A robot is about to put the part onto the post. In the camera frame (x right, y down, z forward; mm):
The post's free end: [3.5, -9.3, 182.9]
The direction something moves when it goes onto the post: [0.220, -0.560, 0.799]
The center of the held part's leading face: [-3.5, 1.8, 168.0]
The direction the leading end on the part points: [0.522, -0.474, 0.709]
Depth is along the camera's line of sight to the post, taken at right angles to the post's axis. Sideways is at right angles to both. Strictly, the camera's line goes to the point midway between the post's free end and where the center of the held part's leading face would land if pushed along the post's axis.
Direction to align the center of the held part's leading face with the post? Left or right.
right
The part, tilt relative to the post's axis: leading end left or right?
right
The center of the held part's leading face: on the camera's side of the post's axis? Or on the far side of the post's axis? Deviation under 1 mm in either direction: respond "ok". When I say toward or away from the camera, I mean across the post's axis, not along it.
far side
